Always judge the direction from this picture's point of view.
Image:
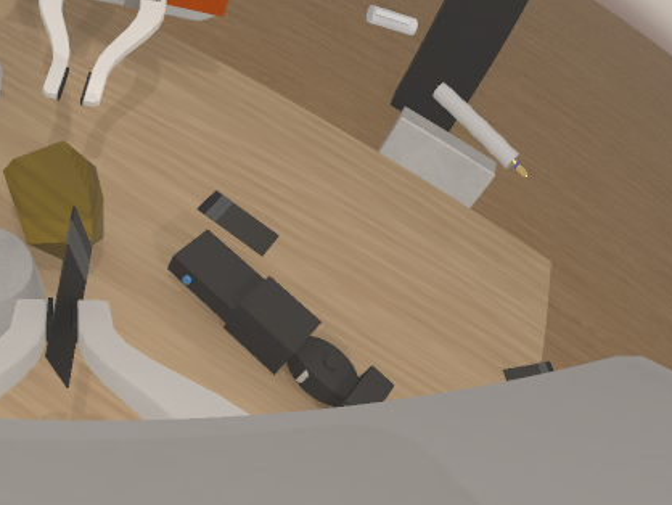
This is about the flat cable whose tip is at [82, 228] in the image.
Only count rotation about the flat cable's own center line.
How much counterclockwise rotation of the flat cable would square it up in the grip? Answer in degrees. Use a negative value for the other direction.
-16
